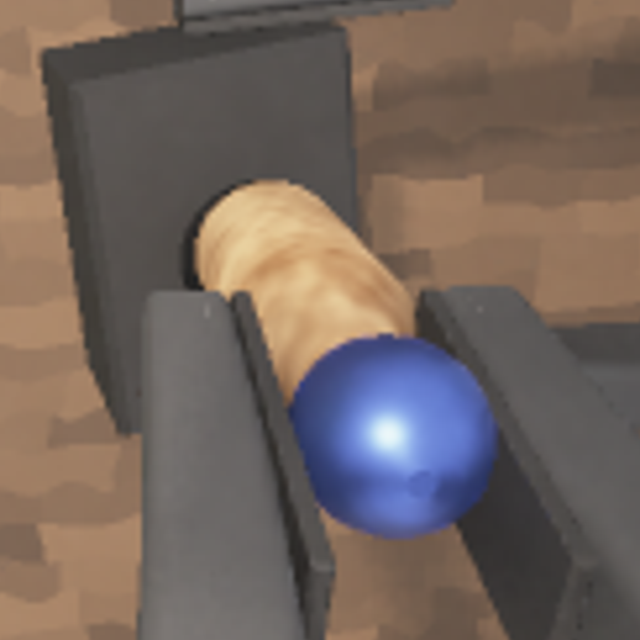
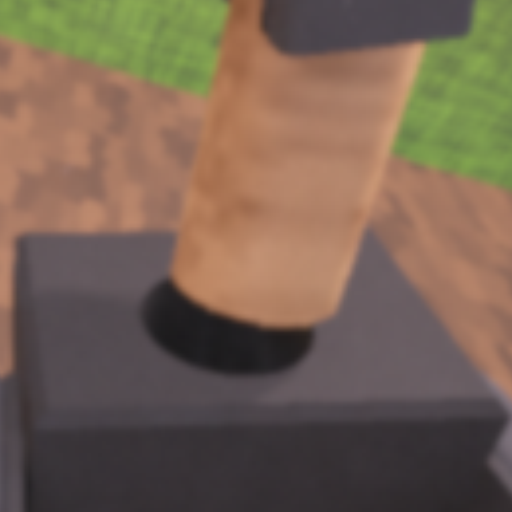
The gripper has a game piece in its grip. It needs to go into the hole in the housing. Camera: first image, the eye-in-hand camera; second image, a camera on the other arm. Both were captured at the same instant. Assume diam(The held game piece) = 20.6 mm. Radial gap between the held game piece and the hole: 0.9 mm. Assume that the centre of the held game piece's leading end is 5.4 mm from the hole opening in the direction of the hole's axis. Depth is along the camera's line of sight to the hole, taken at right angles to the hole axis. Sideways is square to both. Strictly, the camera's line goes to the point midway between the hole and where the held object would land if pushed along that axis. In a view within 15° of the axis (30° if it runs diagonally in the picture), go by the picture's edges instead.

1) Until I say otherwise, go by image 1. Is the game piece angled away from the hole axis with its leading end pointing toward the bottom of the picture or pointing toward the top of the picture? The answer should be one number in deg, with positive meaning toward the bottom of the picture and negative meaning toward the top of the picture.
4
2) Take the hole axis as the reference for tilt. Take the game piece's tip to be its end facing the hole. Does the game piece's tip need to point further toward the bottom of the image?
No
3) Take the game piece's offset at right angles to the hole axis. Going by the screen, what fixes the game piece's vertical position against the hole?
Bring it lower
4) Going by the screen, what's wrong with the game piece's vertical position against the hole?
It's high
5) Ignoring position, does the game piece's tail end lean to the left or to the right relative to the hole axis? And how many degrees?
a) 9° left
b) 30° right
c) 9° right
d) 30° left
a
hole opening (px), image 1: (253, 252)
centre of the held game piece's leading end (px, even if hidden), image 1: (267, 251)
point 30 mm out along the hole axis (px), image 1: (338, 341)
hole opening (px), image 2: (225, 319)
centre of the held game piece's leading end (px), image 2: (251, 287)
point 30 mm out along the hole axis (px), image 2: (275, 103)
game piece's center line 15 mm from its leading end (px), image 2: (282, 175)
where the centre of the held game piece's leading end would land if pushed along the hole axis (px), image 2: (243, 320)
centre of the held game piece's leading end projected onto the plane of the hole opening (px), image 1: (254, 238)
